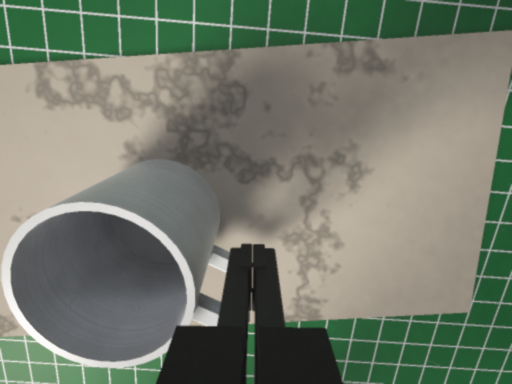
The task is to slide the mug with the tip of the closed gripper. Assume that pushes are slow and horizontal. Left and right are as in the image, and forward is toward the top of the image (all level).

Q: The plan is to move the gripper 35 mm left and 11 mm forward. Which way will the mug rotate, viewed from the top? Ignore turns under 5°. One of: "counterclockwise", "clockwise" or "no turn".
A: counterclockwise

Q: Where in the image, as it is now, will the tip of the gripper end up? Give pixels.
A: (179, 244)

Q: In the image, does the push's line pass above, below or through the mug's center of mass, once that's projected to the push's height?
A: Above it

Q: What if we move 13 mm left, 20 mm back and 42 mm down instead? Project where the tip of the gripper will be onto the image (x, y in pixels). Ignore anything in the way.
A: (233, 258)

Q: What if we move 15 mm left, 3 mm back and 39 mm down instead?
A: (228, 236)

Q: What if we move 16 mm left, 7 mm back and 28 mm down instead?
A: (226, 251)
